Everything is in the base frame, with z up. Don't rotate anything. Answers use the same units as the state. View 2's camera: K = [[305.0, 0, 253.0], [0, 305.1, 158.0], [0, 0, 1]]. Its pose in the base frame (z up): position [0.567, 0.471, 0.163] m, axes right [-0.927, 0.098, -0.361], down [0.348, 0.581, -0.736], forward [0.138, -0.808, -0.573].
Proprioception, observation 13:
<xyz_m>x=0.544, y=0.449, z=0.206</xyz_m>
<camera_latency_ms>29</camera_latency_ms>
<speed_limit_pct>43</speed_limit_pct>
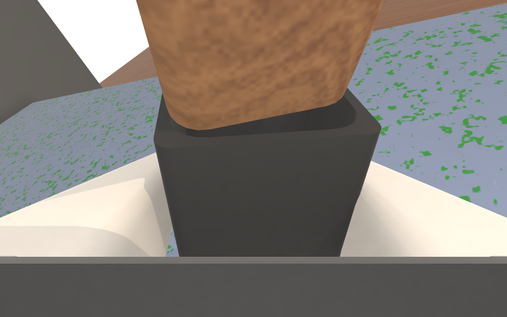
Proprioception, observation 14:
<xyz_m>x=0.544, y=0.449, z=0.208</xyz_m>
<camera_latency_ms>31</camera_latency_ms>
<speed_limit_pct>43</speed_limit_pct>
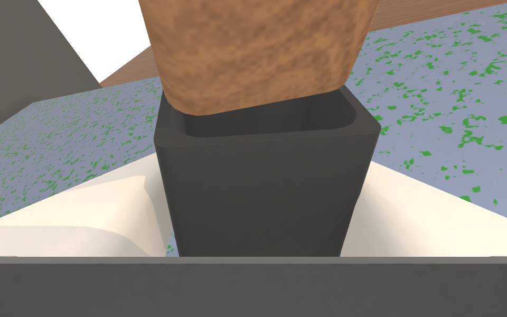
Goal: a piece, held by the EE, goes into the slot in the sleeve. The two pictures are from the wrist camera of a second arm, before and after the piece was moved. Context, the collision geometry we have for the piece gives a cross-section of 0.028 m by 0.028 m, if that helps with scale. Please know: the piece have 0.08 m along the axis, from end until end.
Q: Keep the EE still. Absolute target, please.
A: x=0.544, y=0.449, z=0.208
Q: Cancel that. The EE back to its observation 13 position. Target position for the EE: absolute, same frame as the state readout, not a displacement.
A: x=0.544, y=0.449, z=0.206
